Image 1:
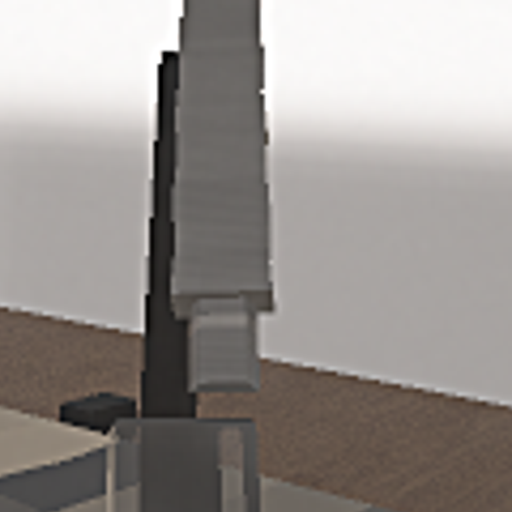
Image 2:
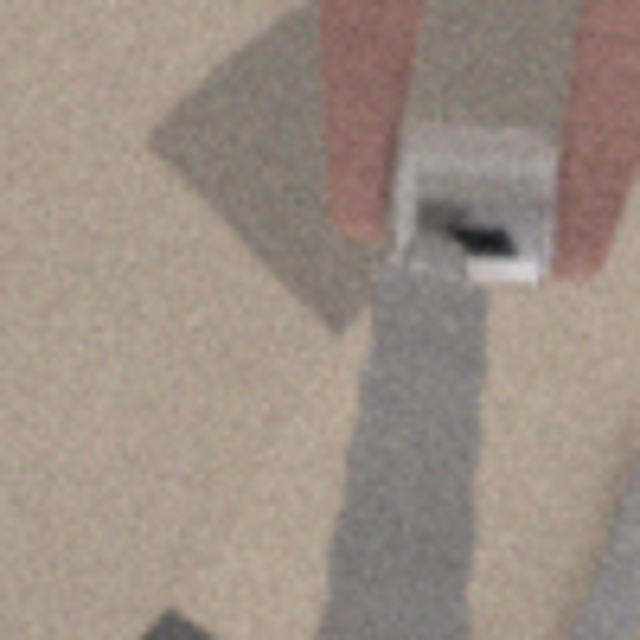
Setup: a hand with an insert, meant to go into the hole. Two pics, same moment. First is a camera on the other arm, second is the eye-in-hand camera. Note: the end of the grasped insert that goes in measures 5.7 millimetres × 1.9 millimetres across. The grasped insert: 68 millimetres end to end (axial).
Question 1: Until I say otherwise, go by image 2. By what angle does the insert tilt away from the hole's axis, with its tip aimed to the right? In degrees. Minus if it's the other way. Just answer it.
6
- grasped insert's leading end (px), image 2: [437, 247]
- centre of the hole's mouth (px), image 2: [479, 242]
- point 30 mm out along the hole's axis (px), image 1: [174, 67]
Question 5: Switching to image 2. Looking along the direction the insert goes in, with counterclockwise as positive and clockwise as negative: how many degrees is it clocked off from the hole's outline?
-13°
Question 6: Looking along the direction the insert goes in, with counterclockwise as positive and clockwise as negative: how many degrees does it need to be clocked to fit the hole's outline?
13°
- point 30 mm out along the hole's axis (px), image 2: [498, 364]
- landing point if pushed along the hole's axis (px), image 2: [437, 238]
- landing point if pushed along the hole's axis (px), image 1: [225, 423]
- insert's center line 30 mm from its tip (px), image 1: [221, 87]
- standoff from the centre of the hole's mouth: 3 mm
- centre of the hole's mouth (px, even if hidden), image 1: [180, 423]
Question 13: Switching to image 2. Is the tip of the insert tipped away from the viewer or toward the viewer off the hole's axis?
toward
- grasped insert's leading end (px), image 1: [223, 387]
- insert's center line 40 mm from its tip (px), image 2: [395, 601]
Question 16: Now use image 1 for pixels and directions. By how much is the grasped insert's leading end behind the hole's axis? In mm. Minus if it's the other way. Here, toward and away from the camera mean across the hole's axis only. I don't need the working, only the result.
0
